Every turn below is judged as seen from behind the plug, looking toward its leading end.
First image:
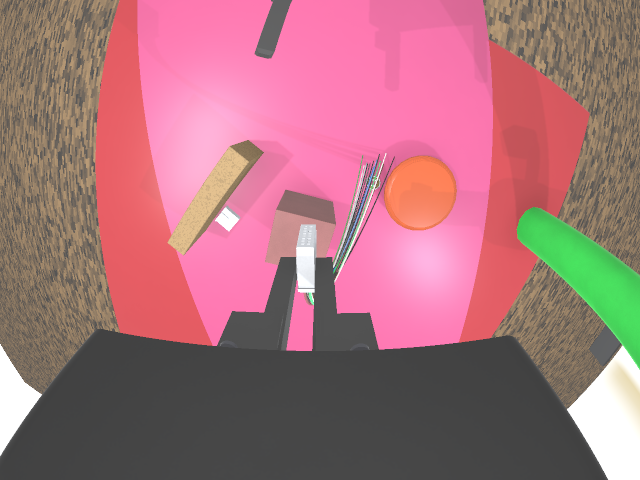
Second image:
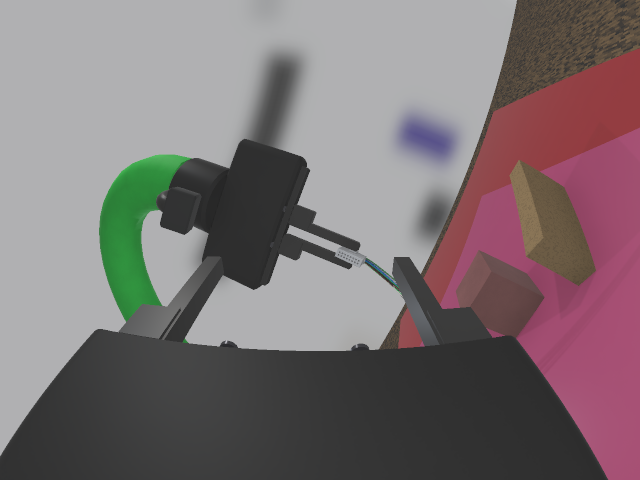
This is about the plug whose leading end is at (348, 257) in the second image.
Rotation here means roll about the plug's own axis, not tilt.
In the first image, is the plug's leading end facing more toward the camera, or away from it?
toward

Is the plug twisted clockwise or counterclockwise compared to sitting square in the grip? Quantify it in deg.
counterclockwise, 1°

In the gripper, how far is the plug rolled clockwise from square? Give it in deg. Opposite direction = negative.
-1
